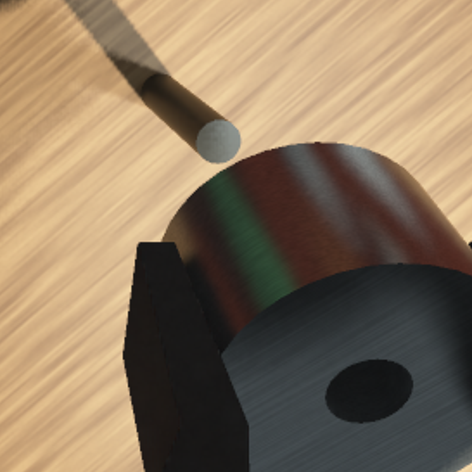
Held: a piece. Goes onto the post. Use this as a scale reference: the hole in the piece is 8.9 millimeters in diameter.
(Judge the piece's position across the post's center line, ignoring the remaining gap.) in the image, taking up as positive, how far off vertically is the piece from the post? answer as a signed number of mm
-4.3 mm
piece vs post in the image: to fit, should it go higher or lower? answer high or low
high
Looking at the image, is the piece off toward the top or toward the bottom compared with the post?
It's off toward the bottom of the image.
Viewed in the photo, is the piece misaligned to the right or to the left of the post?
Left
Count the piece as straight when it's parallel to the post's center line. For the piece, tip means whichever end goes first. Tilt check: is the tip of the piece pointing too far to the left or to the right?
right
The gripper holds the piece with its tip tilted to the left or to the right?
The tip is tilted to the right.
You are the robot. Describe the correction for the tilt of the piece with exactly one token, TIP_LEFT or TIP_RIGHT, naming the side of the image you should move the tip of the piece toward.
TIP_LEFT
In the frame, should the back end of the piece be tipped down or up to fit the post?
up
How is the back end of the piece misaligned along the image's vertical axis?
Tilted down
